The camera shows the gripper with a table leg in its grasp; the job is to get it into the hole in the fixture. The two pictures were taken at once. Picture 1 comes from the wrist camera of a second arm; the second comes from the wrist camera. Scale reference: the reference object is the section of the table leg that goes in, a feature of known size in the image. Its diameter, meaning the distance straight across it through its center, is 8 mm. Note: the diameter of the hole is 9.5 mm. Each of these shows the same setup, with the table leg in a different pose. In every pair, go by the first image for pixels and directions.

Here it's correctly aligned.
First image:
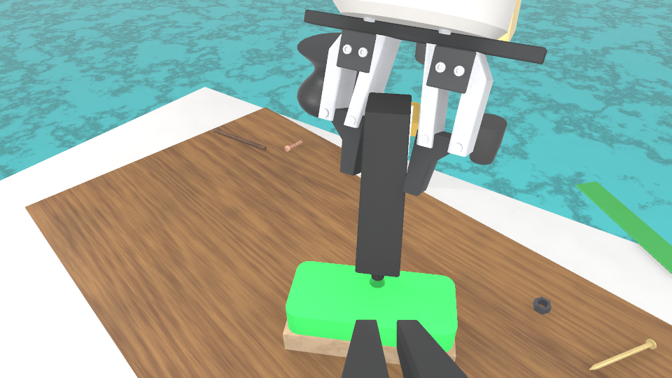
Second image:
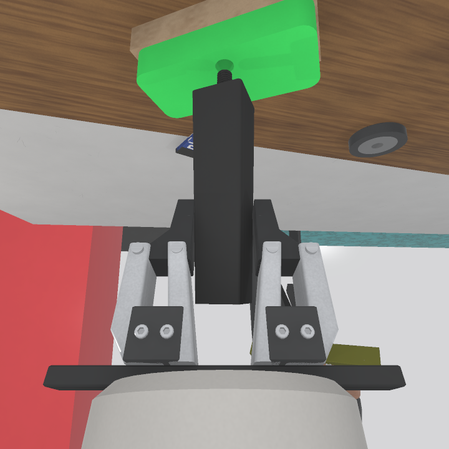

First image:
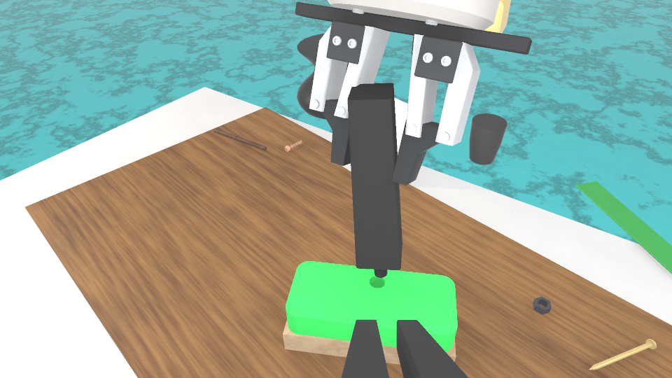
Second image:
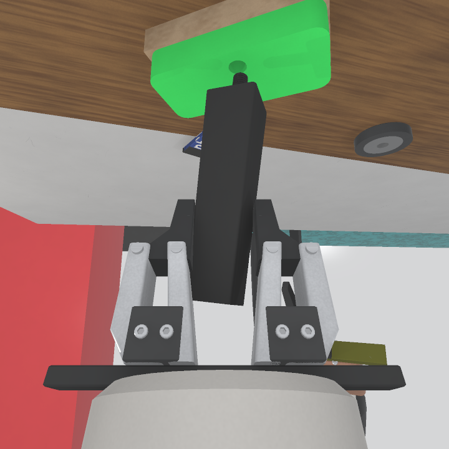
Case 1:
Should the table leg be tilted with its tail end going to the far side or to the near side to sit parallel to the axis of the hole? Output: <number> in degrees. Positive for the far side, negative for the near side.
-4

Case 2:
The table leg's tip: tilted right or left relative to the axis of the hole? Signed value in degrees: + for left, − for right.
-5

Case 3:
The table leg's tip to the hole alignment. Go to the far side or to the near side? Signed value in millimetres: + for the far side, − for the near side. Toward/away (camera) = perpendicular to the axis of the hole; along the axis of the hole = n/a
-0.5
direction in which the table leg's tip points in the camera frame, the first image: [0.09, 0.83, 0.56]

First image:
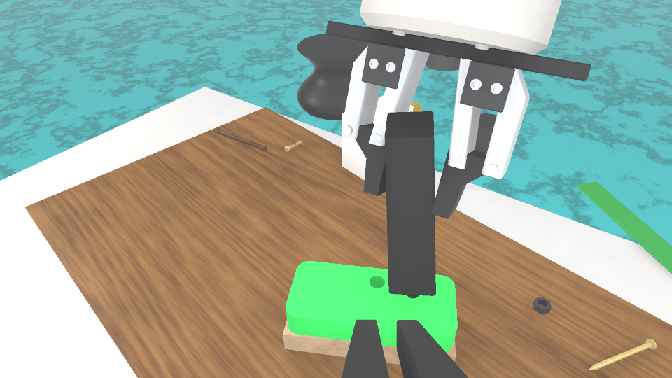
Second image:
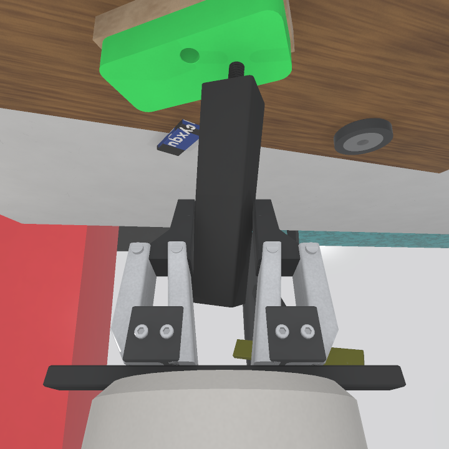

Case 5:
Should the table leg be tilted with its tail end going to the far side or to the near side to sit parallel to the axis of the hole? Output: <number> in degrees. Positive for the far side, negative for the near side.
3

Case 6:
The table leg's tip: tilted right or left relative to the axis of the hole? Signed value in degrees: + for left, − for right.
-6

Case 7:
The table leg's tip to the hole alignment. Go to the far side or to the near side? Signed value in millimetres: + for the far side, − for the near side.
9.1
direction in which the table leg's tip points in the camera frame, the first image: [0.12, 0.76, 0.64]
